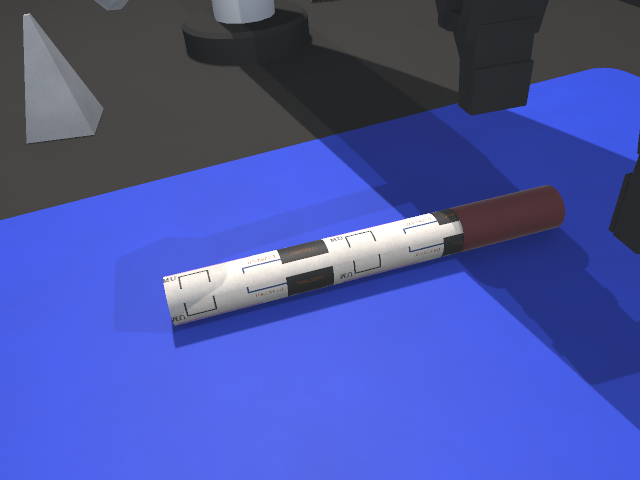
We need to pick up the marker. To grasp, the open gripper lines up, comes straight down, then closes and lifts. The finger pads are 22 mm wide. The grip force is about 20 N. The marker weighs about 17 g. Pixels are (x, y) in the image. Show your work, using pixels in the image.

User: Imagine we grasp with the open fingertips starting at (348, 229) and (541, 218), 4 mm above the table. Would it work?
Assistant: Way in: a finger hits the marker at (550, 189).
Answer: No
